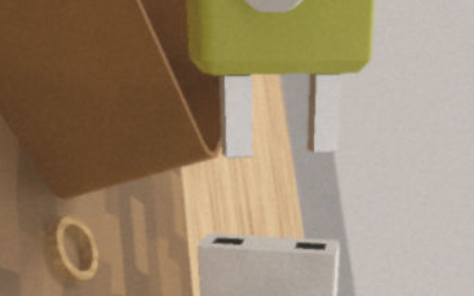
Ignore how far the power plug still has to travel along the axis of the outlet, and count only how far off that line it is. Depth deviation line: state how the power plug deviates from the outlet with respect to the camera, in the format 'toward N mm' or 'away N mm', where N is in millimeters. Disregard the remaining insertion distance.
toward 5.0 mm

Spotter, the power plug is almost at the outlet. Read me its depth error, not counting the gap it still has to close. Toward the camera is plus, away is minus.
+5.0 mm

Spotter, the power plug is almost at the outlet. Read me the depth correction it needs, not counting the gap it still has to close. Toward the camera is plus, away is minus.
-5.0 mm

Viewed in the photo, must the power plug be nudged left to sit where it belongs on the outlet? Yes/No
Yes

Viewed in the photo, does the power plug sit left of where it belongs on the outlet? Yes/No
No

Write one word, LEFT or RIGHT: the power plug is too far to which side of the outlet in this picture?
RIGHT
